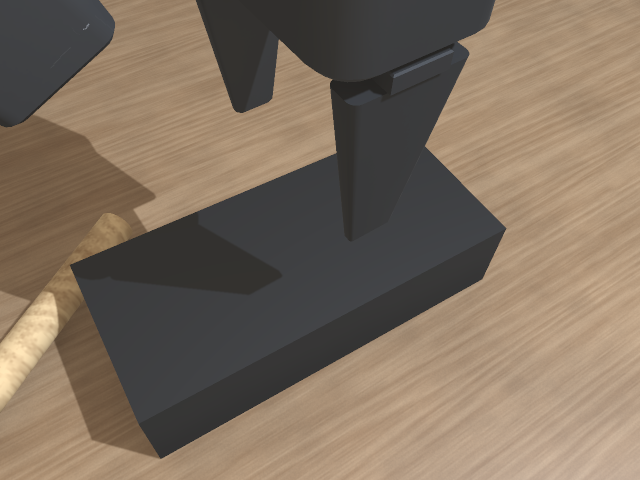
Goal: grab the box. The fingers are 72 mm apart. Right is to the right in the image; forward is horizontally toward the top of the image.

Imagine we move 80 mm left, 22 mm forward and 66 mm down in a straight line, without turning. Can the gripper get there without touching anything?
No
